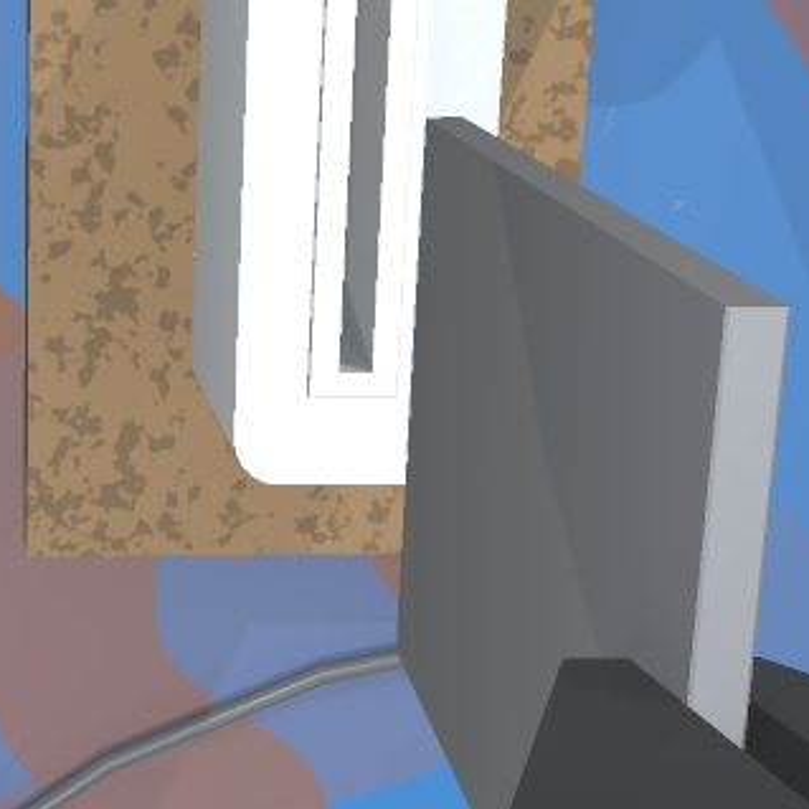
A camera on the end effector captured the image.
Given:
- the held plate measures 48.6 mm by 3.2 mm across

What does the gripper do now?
Tilt the held plate's rear end 2 deg right, pivoting on its tip. Shift the held plate 1.4 mm left and 19.9 mm up in the image. Then push it straight in.
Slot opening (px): [367, 129]
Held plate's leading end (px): [427, 392]
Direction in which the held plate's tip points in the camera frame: [0.06, -0.32, 0.95]
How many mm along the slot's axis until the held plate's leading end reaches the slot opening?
Can't tell exactly from nearly end-on: roughly 15 to 42 mm. A look from the side would settle it.
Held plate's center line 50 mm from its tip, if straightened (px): [566, 542]
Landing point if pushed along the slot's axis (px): [368, 328]
